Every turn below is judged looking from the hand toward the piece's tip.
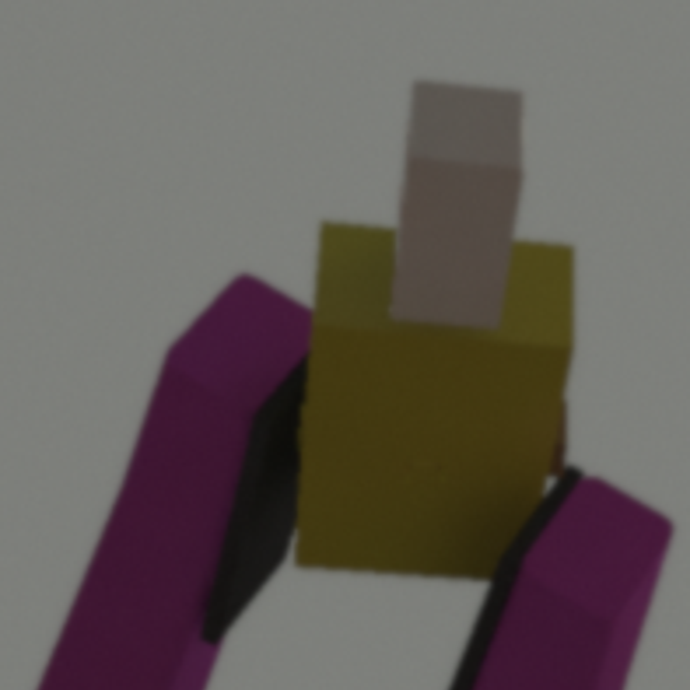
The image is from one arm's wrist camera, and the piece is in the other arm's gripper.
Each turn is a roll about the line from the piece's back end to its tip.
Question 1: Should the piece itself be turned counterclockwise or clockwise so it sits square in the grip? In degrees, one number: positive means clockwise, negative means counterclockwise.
-28
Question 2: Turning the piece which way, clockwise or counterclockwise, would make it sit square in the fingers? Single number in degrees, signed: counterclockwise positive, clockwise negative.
28
